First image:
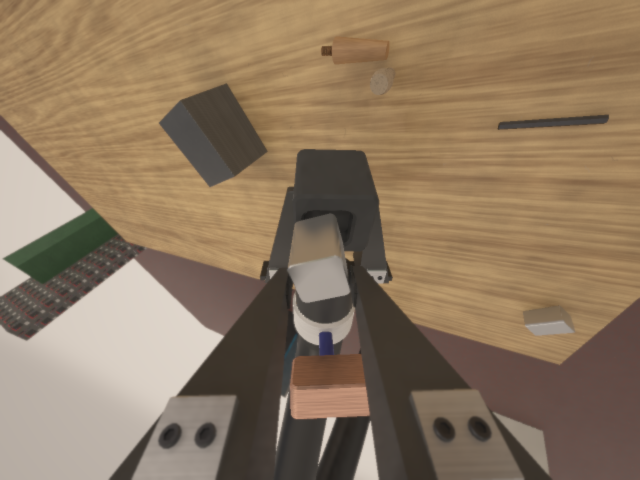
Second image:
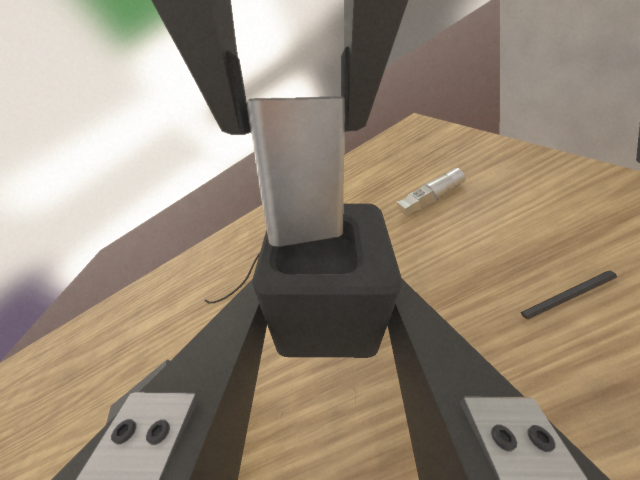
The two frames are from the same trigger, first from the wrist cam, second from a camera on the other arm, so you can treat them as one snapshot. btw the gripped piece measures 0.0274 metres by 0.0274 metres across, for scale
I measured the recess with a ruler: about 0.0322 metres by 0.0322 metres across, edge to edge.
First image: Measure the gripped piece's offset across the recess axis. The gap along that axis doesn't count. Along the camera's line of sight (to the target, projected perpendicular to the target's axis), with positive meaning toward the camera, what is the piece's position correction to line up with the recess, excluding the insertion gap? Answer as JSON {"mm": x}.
{"mm": -2.1}
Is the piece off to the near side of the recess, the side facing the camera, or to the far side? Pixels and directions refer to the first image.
near
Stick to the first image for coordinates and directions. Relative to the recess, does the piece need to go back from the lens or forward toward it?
Back from the lens, 2.1 mm.
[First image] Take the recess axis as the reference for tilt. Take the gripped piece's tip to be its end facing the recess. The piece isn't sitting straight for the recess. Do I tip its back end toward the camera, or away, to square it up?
Away
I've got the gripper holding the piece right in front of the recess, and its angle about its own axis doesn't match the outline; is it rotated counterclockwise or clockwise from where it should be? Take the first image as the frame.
It's rotated 17° counterclockwise from where it should be.
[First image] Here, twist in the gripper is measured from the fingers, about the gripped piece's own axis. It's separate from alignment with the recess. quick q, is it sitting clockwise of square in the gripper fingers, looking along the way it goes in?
no
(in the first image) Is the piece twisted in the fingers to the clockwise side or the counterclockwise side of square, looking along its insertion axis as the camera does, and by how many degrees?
the counterclockwise side, 14 degrees
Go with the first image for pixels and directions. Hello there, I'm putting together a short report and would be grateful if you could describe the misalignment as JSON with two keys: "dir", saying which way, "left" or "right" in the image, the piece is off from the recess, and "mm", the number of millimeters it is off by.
{"dir": "left", "mm": 5.9}
